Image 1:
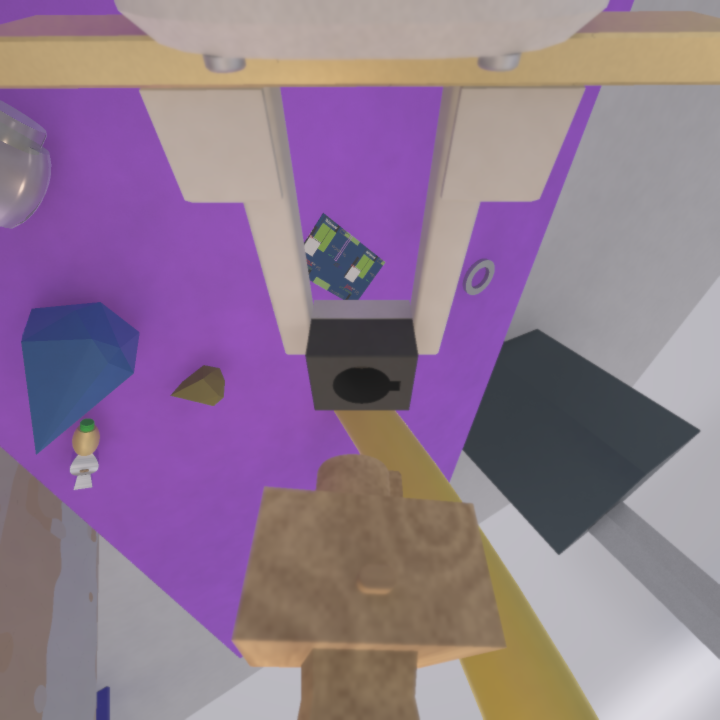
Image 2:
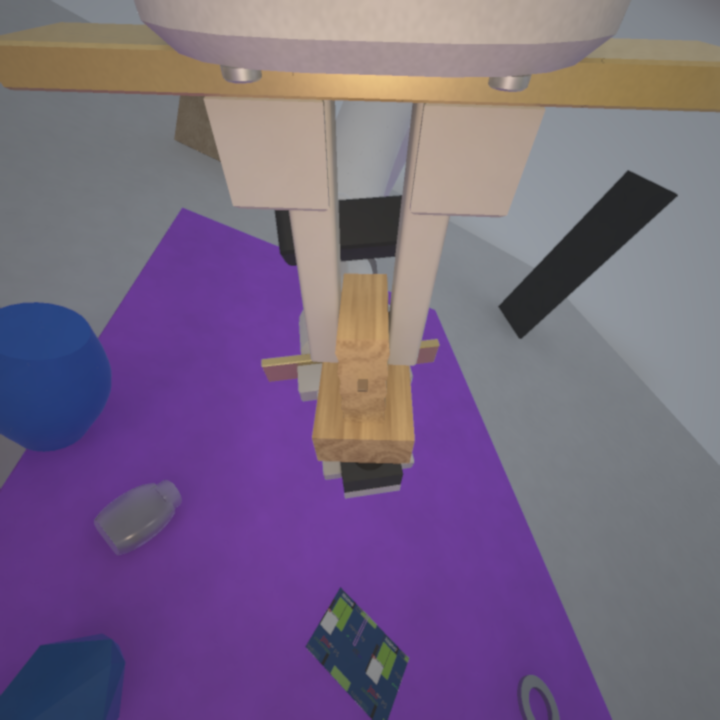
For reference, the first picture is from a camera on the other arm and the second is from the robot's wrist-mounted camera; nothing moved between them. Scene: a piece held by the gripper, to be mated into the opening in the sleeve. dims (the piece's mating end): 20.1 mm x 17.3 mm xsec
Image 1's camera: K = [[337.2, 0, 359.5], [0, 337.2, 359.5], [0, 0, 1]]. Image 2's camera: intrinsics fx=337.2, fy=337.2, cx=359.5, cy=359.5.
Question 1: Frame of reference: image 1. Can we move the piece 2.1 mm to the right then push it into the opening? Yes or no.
No. Turn the piece 10° anticlockwise, as seen from its back end. Then make that move, and slide it straight in.
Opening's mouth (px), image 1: (361, 386)
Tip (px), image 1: (353, 471)
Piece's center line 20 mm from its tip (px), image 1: (351, 564)
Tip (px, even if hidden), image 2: (365, 430)
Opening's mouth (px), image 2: (369, 454)
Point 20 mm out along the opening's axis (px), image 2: (369, 437)
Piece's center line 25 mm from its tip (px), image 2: (364, 400)
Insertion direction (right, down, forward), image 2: [0.01, 0.63, 0.78]
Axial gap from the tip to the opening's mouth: 27.1 mm
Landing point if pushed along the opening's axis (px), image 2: (365, 454)
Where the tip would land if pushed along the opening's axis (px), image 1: (354, 385)
